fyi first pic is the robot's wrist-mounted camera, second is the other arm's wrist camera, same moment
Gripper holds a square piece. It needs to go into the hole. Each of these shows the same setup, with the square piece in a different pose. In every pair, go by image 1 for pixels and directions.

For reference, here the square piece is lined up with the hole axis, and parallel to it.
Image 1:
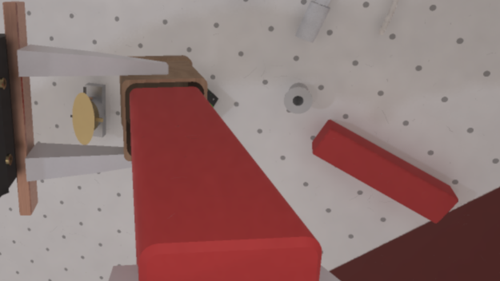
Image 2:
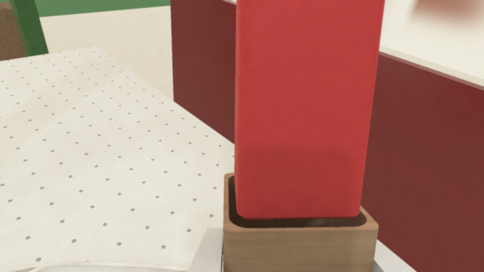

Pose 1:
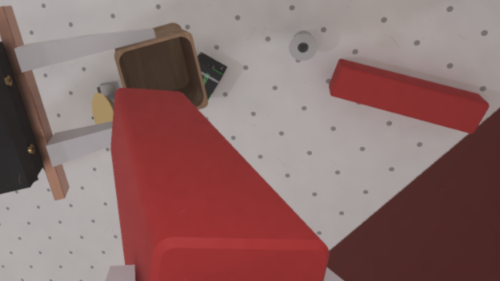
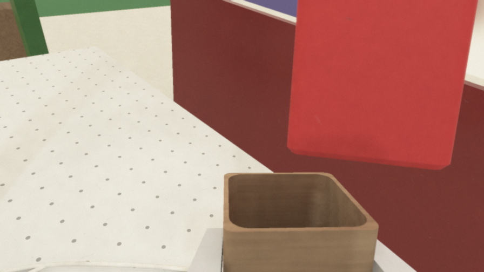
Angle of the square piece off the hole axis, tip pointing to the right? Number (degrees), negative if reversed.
-4
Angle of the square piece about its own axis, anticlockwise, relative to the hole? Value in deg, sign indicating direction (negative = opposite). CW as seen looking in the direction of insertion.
-21
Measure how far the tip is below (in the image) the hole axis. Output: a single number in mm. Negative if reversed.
16
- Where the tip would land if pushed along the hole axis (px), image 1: (145, 113)
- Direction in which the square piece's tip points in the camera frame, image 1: [-0.13, -0.27, 0.95]

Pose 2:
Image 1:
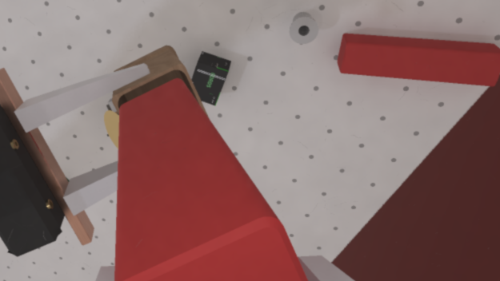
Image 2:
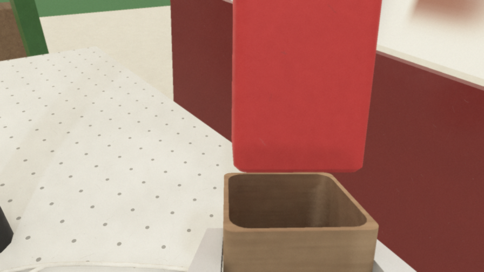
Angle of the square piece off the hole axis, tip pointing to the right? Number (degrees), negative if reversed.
0
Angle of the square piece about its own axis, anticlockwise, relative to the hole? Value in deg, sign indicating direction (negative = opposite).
0
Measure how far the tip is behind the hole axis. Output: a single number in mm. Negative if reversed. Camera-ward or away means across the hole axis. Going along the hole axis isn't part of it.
-1
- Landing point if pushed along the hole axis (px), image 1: (161, 113)
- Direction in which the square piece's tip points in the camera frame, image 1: [-0.07, -0.28, 0.96]

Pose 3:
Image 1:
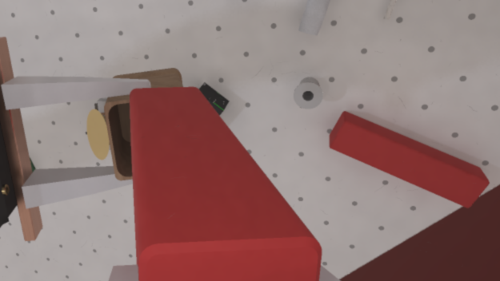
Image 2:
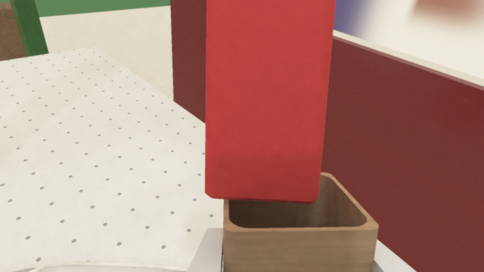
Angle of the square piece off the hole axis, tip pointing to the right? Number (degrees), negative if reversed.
-3
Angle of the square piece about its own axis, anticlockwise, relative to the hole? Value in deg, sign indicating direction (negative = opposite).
-7
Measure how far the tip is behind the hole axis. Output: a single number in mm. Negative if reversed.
-7
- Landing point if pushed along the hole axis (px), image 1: (165, 120)
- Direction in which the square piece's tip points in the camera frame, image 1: [-0.07, -0.28, 0.96]

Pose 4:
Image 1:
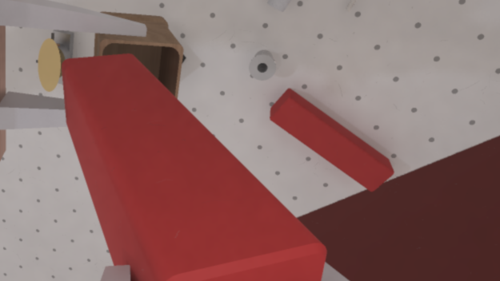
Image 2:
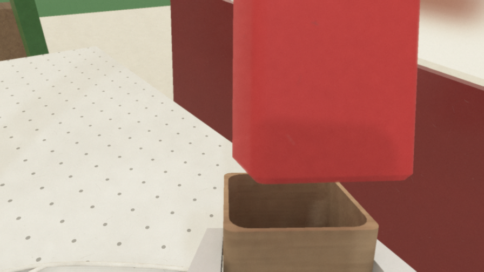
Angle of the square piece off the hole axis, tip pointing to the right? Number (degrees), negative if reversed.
-10
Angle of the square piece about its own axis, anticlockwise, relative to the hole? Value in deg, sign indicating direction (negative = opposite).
6
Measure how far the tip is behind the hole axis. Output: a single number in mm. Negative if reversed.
-4
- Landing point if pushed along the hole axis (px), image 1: (100, 80)
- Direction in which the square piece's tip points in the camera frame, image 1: [-0.30, -0.40, 0.87]
